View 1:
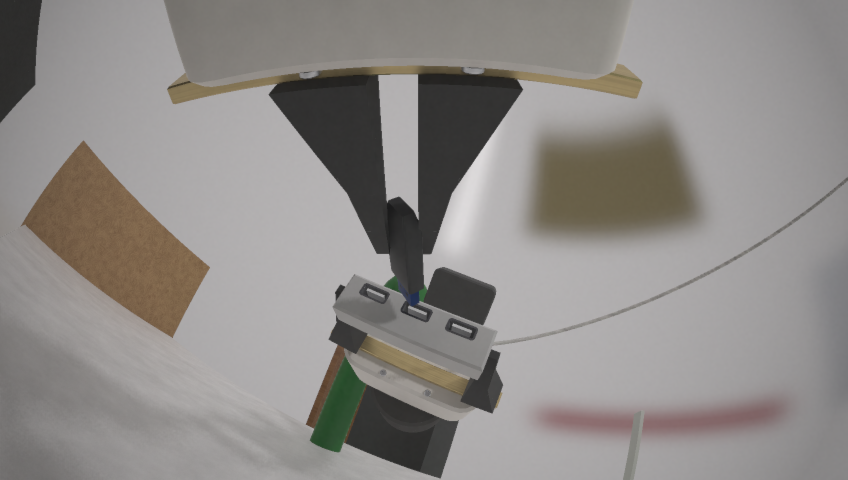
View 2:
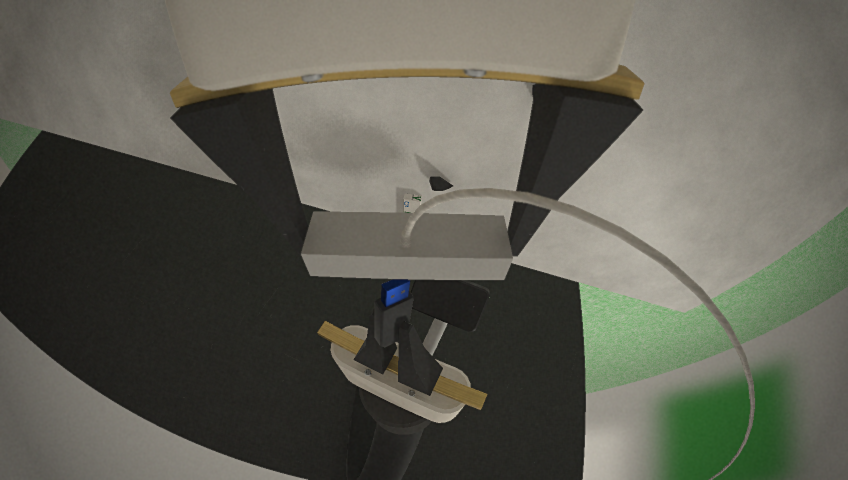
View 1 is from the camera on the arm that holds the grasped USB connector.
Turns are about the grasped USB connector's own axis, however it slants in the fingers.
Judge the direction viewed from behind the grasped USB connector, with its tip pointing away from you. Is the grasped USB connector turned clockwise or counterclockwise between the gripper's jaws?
counterclockwise
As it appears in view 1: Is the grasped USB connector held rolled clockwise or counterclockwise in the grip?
counterclockwise
